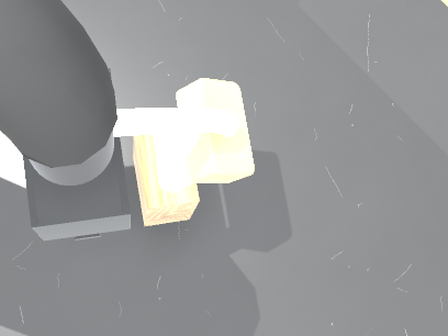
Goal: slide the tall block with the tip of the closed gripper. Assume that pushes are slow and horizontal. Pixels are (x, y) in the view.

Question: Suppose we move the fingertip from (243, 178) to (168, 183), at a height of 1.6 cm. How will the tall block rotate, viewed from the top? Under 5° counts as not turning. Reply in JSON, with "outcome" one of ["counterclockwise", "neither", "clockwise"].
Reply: {"outcome": "neither"}
